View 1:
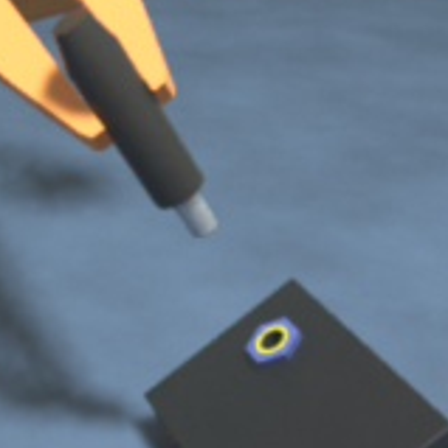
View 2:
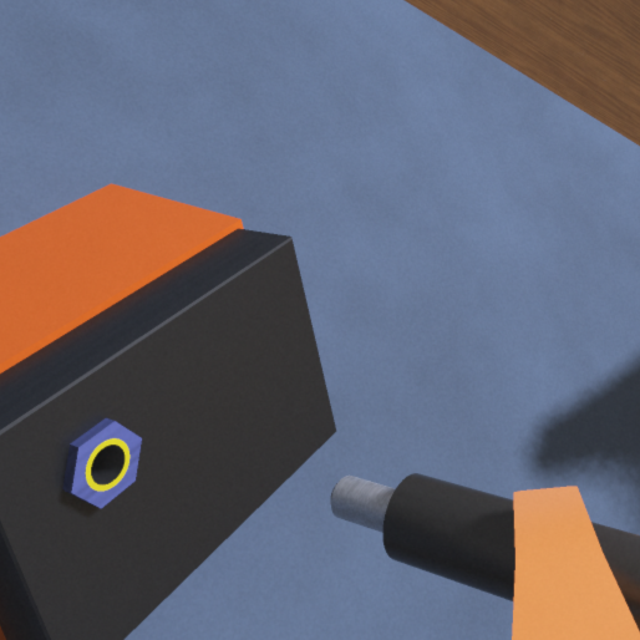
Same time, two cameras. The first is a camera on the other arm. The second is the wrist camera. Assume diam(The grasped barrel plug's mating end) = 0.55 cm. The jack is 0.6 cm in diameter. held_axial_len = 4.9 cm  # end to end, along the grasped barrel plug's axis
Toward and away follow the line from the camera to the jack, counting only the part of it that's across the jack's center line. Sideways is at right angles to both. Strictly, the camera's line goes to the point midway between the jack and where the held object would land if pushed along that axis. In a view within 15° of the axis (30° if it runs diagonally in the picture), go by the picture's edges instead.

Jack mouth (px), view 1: (271, 339)
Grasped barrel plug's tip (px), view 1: (205, 230)
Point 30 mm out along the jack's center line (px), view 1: (207, 247)
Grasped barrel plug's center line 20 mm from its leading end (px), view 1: (155, 153)
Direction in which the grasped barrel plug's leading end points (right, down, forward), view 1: [0.49, 0.61, 0.62]
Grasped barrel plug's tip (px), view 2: (339, 495)
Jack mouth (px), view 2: (108, 464)
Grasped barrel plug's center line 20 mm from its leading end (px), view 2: (469, 535)
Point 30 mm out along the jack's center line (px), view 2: (255, 521)
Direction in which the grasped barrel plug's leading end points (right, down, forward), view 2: [-0.84, -0.06, 0.54]
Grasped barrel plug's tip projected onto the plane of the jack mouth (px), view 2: (146, 428)
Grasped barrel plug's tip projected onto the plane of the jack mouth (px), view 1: (291, 353)

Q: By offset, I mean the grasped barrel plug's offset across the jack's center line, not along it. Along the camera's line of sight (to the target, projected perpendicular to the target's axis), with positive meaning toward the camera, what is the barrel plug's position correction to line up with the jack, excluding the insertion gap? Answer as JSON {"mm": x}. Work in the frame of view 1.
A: {"mm": -7.6}

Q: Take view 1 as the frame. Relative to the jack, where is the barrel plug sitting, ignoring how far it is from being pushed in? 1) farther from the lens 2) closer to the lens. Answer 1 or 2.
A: 2

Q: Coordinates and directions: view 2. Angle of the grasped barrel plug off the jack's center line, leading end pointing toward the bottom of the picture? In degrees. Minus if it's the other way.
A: +1
